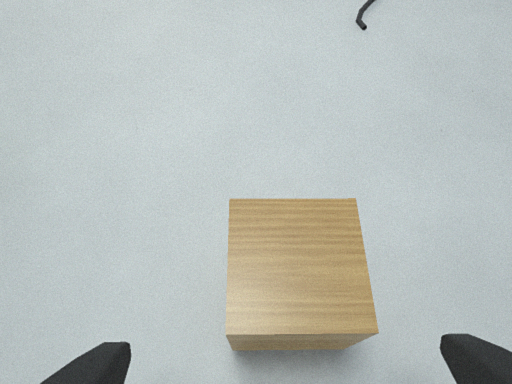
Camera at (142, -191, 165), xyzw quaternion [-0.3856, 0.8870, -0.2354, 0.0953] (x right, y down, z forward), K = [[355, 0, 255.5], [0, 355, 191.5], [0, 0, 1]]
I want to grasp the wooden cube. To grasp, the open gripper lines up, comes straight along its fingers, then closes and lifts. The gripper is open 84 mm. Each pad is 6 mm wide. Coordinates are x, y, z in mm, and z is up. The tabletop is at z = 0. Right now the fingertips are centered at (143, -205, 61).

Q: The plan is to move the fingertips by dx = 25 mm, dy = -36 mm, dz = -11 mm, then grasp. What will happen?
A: It slips out as the fingers close.
